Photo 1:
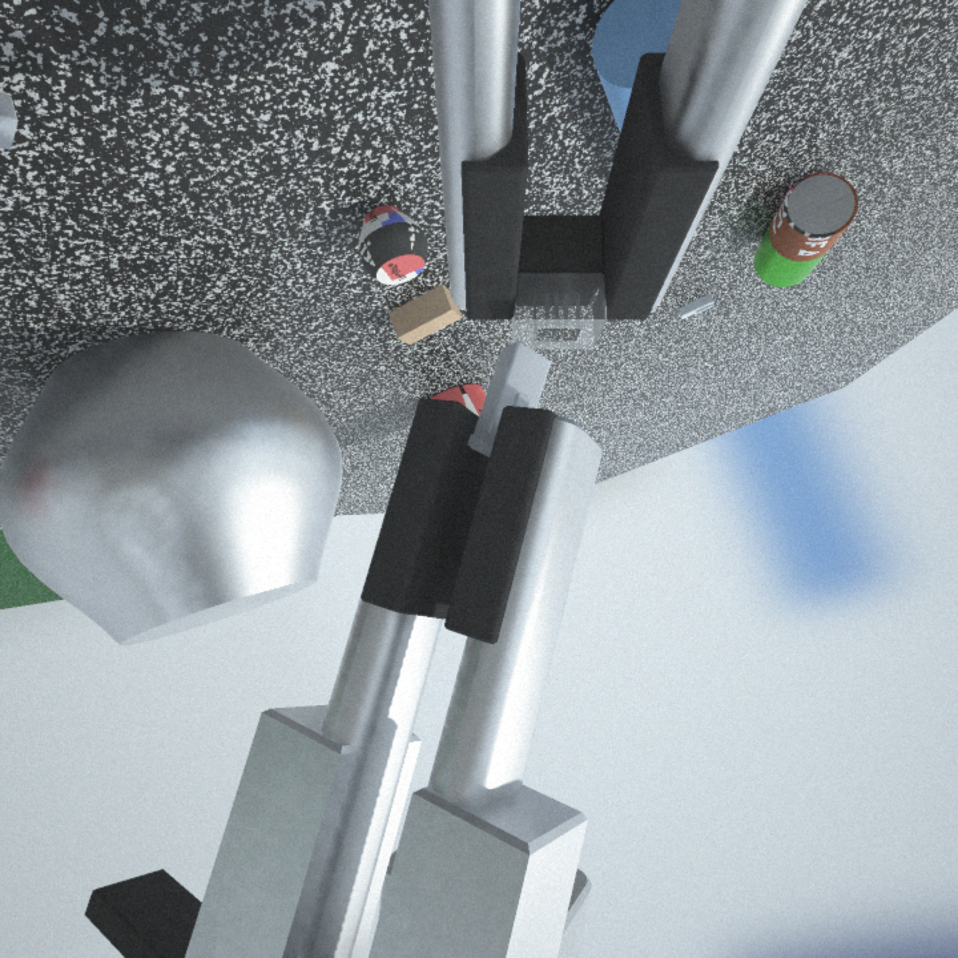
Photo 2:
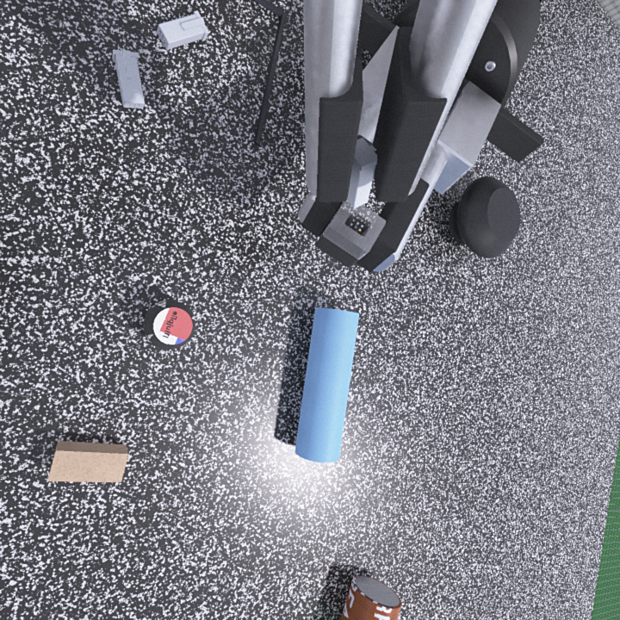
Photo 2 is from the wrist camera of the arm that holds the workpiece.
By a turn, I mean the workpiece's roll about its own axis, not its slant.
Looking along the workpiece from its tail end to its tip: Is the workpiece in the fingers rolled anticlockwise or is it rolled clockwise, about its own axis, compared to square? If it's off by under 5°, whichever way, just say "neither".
Anticlockwise
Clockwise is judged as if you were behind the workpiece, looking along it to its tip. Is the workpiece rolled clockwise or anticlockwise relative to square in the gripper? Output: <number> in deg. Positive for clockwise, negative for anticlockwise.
-29
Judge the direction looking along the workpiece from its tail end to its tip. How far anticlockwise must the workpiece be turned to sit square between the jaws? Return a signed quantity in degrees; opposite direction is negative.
-29
